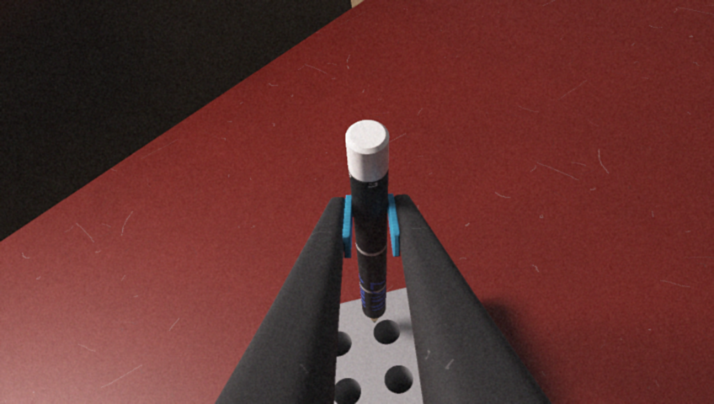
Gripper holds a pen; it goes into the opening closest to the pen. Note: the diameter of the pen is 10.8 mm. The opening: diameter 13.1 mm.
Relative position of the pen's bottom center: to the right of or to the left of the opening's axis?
Left

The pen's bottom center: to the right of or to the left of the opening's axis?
Left

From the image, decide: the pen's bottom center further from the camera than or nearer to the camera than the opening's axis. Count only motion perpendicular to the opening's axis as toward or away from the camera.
Further

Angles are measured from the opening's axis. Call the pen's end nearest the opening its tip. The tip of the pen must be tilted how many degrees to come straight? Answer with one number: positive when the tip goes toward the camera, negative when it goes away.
+11°

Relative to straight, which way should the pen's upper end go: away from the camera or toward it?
Its upper end should go away from the camera.

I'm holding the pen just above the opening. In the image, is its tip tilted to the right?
No

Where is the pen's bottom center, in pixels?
(374, 321)

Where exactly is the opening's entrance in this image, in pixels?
(386, 331)

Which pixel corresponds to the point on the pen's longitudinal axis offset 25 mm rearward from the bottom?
(373, 303)

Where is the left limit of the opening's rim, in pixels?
(373, 335)

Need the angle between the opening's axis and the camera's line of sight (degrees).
28

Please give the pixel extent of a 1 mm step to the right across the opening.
2.1

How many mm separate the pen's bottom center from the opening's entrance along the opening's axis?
2 mm

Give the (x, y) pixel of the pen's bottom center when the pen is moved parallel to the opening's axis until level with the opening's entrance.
(375, 324)
